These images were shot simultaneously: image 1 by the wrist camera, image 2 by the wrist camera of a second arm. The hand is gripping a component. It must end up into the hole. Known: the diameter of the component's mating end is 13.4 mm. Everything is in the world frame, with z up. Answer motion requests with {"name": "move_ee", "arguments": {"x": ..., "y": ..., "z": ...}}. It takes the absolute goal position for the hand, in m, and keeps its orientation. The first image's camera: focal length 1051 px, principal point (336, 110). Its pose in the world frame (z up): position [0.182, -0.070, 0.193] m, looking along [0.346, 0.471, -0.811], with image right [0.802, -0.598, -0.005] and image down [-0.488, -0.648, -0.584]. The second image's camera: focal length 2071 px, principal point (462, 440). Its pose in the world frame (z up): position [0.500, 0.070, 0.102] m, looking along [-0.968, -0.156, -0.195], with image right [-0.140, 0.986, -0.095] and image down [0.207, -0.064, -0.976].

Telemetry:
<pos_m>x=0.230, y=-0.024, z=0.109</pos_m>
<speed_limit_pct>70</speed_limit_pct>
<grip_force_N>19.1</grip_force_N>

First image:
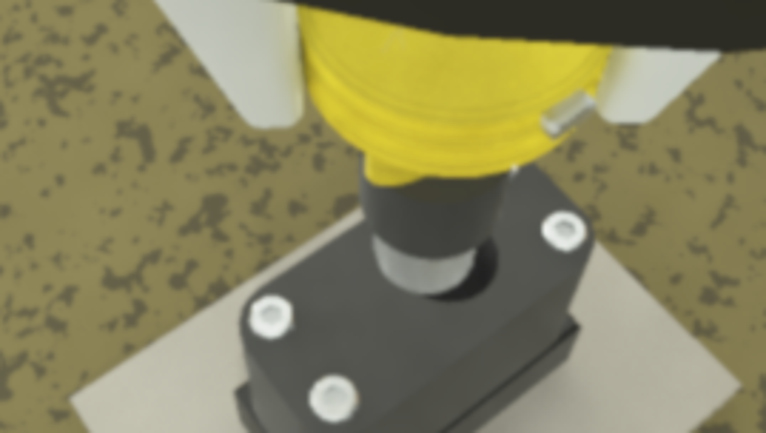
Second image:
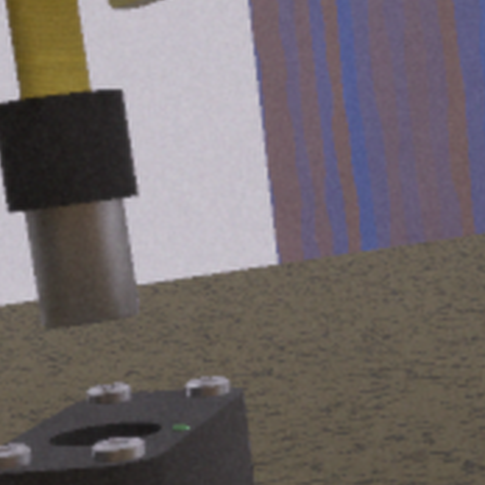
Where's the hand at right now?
x=0.230, y=-0.024, z=0.109
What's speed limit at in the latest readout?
70%
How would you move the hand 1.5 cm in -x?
{"name": "move_ee", "arguments": {"x": 0.215, "y": -0.024, "z": 0.109}}
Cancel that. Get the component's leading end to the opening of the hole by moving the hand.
{"name": "move_ee", "arguments": {"x": 0.238, "y": -0.022, "z": 0.095}}
